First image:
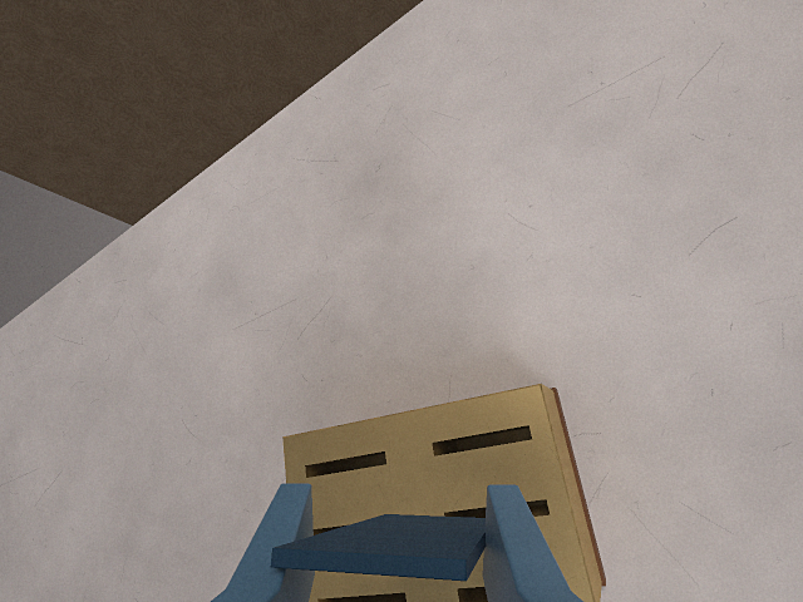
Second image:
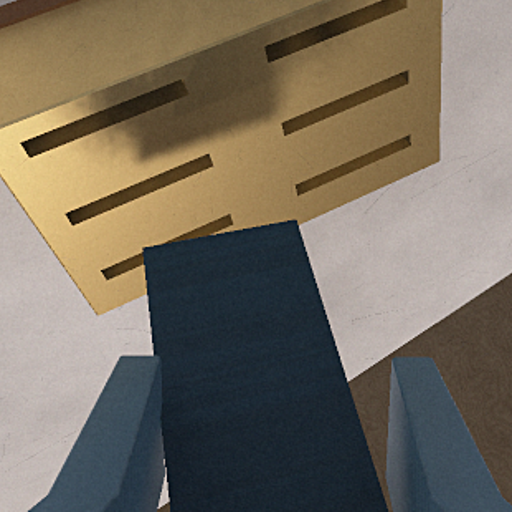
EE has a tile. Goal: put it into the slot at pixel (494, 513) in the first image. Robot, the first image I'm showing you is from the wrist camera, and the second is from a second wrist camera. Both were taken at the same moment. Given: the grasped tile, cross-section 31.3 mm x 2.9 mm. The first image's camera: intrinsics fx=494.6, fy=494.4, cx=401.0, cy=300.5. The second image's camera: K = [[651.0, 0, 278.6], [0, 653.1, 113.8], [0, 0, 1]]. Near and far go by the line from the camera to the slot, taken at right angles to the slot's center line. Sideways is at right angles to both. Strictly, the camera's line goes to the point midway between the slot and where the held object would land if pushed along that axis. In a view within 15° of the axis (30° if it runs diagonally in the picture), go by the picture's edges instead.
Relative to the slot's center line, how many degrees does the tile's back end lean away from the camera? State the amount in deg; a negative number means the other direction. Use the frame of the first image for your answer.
-10
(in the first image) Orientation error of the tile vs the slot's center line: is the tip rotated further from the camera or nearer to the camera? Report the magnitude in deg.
Further, 10°
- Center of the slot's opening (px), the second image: [141, 189]
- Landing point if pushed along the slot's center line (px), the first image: [458, 511]
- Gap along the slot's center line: 19.2 mm
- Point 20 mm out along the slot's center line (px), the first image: [478, 524]
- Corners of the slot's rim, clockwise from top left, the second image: [64, 213], [209, 153], [213, 166], [72, 226]
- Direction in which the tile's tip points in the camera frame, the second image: [-0.23, -0.68, 0.69]
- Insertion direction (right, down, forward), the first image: [0.39, 0.23, 0.89]
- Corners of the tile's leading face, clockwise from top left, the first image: [386, 513], [494, 518], [495, 529], [385, 524]
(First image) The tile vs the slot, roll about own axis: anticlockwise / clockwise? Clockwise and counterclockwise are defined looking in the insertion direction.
Clockwise
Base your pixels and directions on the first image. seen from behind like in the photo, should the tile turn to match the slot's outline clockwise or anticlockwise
anticlockwise
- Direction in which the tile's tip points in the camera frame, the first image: [0.23, 0.32, 0.92]
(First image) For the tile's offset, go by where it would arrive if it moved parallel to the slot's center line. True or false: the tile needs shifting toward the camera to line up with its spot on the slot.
True
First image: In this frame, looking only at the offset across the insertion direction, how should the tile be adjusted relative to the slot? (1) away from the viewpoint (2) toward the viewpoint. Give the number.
2
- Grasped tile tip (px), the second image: [221, 236]
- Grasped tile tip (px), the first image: [439, 521]
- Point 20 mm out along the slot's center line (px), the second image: [165, 258]
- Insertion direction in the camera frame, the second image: [-0.39, -0.59, 0.71]
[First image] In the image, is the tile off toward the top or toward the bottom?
Top
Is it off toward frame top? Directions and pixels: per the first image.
Yes
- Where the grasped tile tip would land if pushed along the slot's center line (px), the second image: [193, 174]
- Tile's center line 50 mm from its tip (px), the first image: [396, 545]
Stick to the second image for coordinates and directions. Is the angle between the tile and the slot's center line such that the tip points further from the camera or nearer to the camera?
Nearer
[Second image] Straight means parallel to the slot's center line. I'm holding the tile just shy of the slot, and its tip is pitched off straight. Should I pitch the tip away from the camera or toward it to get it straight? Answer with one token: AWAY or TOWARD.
AWAY
